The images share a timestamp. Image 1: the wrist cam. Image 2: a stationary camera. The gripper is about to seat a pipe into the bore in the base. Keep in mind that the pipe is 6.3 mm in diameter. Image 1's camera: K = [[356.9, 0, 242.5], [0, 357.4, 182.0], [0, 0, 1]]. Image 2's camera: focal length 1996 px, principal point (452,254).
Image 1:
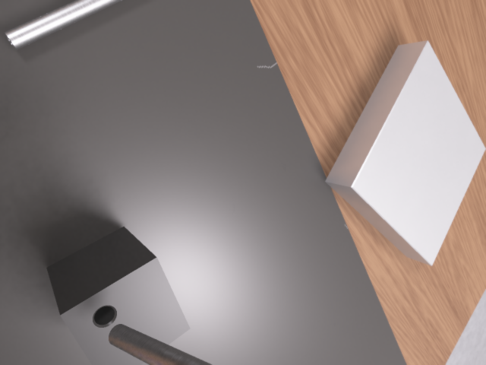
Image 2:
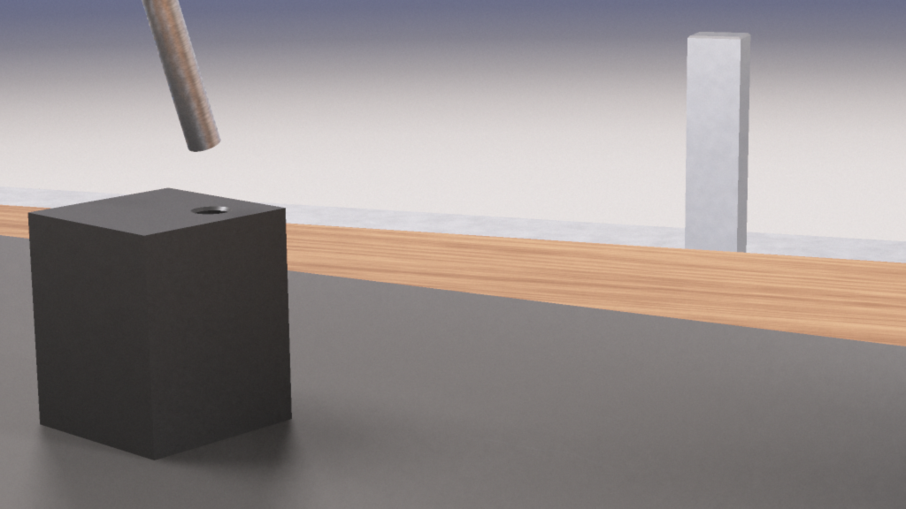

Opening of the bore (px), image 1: (105,316)
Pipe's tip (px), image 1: (117,334)
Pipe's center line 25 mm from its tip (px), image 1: (170,360)
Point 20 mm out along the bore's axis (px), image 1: (121,349)
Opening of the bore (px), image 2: (211,210)
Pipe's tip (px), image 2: (204,144)
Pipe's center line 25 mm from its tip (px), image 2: (166,20)
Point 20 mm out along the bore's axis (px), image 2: (207,104)
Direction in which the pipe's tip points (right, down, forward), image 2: [0.22, 0.87, 0.44]
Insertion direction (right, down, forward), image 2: [0.01, 0.98, 0.21]
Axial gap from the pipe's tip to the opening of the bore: 12.6 mm
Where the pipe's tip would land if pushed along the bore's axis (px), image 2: (206,210)
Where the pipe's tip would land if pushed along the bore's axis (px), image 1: (107,315)
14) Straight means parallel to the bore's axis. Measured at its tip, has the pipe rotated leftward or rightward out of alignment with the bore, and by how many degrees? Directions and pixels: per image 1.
Leftward, 19°
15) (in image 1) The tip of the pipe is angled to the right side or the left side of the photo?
It is angled to the left side.
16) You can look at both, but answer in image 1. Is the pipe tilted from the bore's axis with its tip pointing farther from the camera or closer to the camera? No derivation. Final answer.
Farther
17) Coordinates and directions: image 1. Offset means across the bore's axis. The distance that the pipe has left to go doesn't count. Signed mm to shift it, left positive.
0.9 mm
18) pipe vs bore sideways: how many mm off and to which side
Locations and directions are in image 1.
0.9 mm, right
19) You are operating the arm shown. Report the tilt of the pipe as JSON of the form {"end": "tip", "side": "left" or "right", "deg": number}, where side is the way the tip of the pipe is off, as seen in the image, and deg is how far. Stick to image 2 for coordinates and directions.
{"end": "tip", "side": "right", "deg": 14}
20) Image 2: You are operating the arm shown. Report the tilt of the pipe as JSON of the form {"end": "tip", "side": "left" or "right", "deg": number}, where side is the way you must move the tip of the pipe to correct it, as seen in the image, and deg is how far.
{"end": "tip", "side": "left", "deg": 14}
